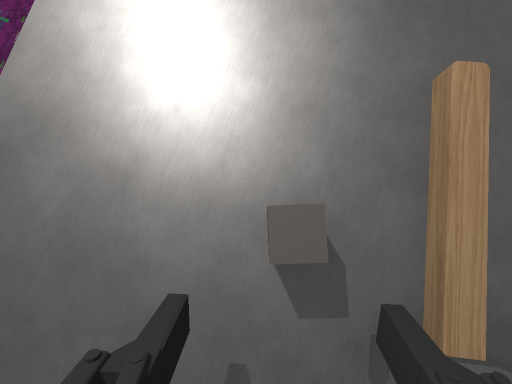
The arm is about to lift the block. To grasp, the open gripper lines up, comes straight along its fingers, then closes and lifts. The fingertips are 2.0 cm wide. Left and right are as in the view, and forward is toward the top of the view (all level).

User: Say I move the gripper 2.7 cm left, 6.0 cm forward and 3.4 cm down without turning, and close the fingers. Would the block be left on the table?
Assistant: Yes.

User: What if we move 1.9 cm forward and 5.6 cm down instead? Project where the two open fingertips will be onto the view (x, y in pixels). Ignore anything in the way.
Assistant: (212, 257) and (342, 263)

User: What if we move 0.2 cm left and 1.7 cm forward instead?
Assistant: (186, 277) and (372, 286)

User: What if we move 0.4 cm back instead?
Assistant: (188, 322) and (378, 332)

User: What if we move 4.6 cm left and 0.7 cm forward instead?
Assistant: (96, 296) and (279, 305)

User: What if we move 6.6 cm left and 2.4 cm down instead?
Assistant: (88, 297) and (243, 305)

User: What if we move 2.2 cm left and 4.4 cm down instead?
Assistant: (174, 289) and (313, 296)

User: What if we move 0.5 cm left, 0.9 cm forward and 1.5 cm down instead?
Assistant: (187, 287) and (355, 295)
